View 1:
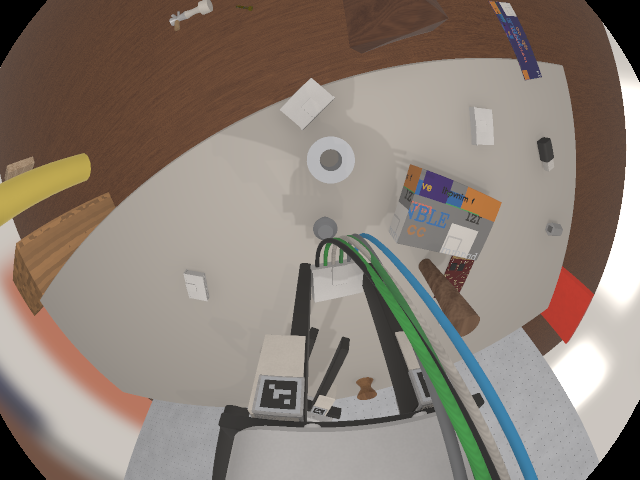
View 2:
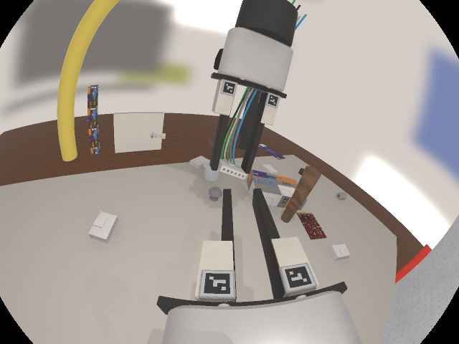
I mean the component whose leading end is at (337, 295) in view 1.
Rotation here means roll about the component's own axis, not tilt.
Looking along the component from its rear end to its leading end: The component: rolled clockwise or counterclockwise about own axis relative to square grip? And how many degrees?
16° counterclockwise
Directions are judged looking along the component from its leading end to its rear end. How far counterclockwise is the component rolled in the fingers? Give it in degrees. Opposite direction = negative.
-16
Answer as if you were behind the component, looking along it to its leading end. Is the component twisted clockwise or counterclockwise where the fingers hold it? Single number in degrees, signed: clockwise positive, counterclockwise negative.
-16
